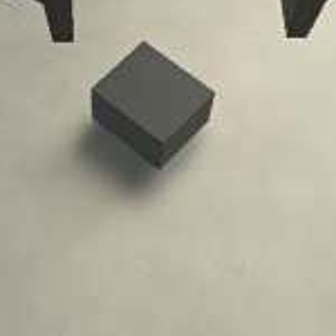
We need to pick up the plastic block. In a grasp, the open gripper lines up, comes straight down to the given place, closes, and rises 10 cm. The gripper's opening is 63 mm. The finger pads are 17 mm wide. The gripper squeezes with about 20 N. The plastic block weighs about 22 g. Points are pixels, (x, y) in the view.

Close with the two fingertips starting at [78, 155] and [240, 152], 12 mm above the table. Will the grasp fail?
Yes
